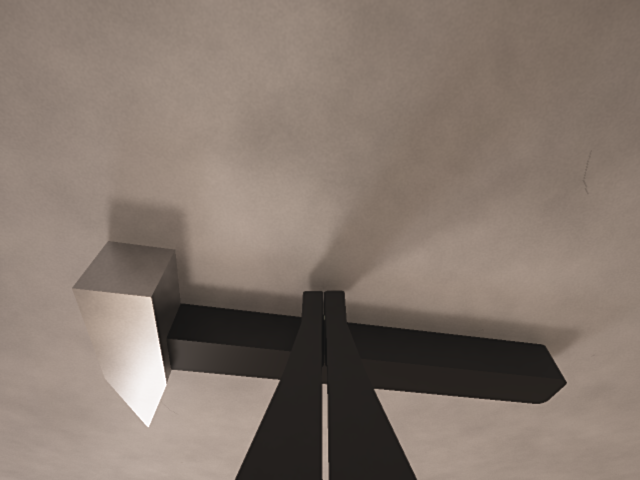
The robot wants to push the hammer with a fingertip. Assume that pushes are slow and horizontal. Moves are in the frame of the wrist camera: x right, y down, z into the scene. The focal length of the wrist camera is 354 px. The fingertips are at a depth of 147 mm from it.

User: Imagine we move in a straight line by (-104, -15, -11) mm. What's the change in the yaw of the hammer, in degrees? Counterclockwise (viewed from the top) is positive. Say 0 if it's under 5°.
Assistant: 51

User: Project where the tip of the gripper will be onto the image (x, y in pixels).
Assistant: (52, 265)

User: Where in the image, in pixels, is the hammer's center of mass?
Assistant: (169, 337)
